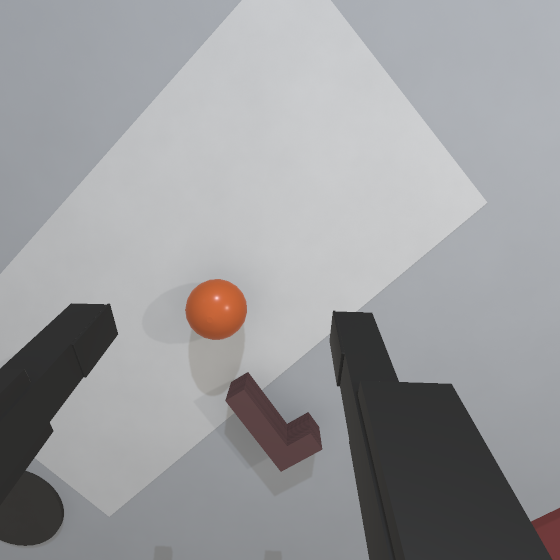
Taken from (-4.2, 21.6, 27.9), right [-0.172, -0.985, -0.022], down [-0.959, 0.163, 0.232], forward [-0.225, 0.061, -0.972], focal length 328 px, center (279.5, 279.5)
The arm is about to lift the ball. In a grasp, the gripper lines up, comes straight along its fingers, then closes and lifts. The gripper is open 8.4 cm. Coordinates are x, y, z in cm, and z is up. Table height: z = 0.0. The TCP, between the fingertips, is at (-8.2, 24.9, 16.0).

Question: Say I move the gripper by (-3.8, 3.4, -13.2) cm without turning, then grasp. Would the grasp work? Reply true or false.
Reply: true

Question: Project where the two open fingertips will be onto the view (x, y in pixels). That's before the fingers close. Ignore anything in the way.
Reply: (170, 312) and (274, 315)

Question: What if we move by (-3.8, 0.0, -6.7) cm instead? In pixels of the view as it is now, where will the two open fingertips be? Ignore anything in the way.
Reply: (188, 339) and (325, 343)

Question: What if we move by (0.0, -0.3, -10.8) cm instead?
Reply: (197, 265) and (315, 268)

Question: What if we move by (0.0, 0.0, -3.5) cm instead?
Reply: (150, 294) and (321, 299)

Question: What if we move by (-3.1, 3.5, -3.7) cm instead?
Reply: (104, 360) and (264, 365)
